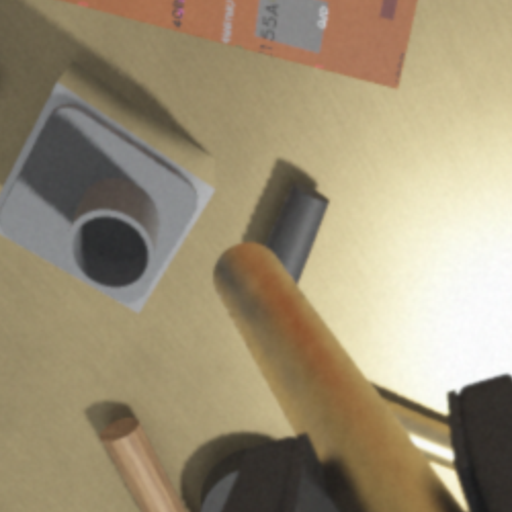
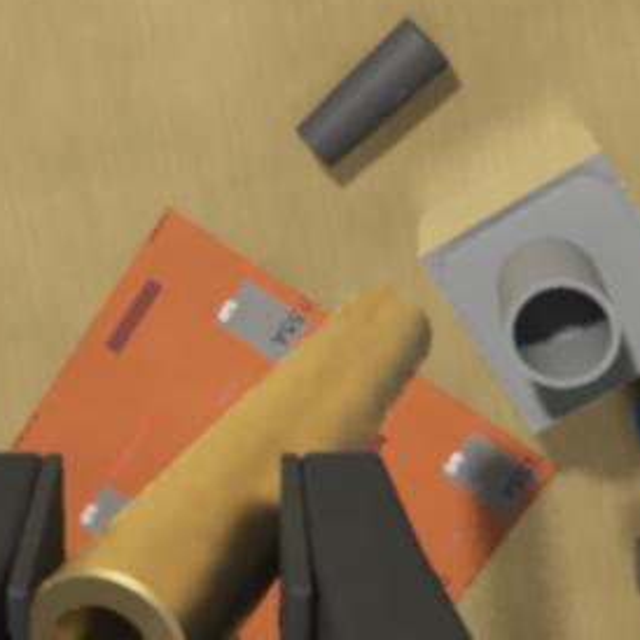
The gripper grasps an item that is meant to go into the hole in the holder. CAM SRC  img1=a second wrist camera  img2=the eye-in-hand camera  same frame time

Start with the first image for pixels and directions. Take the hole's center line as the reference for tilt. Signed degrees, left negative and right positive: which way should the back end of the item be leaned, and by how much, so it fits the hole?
-11.0°
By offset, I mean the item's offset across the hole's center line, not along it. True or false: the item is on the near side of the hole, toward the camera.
True
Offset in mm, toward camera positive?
10 mm
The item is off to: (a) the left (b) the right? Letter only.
b
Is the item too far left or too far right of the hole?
right
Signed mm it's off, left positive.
-34 mm
